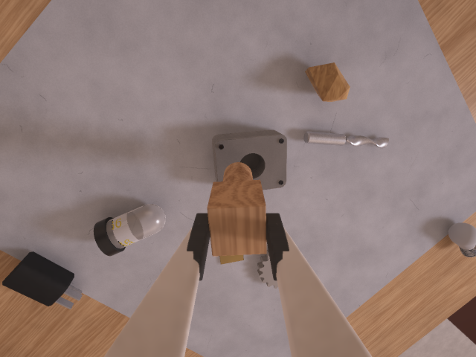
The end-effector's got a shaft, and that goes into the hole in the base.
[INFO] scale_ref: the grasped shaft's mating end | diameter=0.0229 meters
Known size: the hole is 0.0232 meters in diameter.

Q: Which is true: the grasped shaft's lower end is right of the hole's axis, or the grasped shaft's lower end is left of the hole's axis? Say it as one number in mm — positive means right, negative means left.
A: -15.1
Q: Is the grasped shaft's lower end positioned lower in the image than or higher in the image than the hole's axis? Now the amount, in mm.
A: 2.6 mm lower
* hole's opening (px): x=252, y=166
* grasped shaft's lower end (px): x=237, y=175
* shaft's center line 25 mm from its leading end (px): x=237, y=188
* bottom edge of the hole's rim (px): x=251, y=178
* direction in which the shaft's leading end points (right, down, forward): [0.00, -0.36, 0.93]
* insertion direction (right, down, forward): [-0.18, -0.34, 0.92]
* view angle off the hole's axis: 22.3°
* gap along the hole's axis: 14.4 mm
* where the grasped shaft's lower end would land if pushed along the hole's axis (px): x=234, y=170
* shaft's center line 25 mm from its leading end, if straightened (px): x=244, y=187
